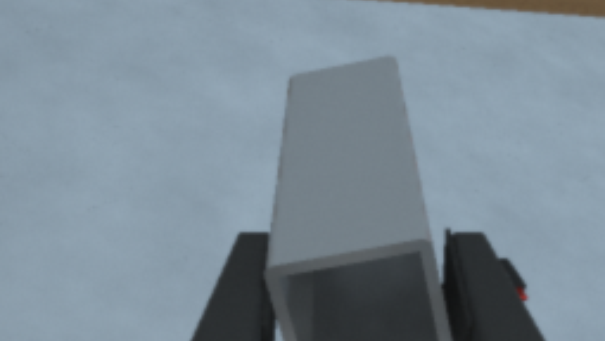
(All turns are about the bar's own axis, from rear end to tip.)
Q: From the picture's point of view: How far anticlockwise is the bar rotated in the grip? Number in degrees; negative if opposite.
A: 12
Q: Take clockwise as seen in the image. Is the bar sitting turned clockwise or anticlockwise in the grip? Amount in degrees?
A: Anticlockwise, 12°
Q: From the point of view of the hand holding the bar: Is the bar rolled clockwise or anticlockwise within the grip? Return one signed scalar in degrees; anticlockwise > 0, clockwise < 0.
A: 12
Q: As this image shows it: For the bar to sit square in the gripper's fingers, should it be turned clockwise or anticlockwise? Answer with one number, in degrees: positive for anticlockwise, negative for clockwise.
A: -12
